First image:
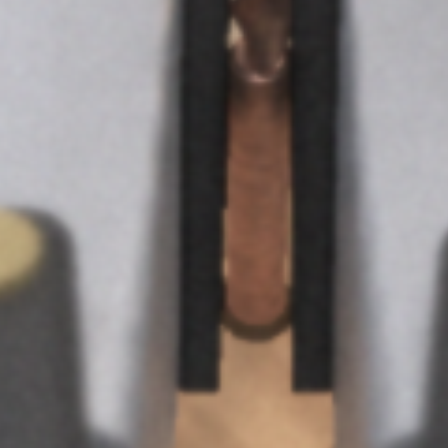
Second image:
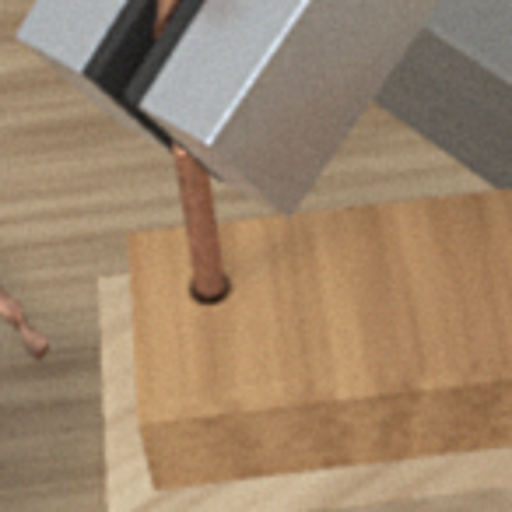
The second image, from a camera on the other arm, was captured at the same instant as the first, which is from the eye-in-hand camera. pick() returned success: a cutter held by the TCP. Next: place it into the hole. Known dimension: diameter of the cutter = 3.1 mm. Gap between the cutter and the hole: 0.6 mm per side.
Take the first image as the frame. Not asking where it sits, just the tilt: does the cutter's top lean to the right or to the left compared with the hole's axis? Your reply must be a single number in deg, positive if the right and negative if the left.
-2
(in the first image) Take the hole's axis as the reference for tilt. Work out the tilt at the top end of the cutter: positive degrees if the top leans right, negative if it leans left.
-2°
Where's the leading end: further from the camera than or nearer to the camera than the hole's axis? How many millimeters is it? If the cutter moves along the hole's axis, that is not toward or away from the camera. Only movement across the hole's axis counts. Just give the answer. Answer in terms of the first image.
nearer, 0.1 mm
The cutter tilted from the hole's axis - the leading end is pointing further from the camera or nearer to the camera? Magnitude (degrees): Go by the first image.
nearer, 2 degrees
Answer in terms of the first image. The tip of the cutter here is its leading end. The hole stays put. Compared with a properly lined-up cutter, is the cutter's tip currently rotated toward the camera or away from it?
The tip is rotated 2° toward the camera.
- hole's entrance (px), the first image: (256, 303)
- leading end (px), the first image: (256, 303)
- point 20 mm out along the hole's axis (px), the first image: (274, 87)
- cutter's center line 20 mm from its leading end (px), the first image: (259, 74)
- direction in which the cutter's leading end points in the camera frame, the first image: [-0.02, 0.73, 0.68]
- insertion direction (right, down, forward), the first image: [-0.06, 0.71, 0.71]
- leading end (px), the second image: (210, 285)
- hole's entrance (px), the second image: (209, 287)
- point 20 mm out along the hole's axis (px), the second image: (187, 146)
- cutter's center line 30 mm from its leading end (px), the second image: (177, 73)
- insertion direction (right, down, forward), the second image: [0.03, 0.62, 0.79]
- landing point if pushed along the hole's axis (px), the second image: (210, 286)
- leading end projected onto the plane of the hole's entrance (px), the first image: (256, 305)
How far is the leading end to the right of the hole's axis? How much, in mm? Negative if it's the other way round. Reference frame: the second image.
0.1
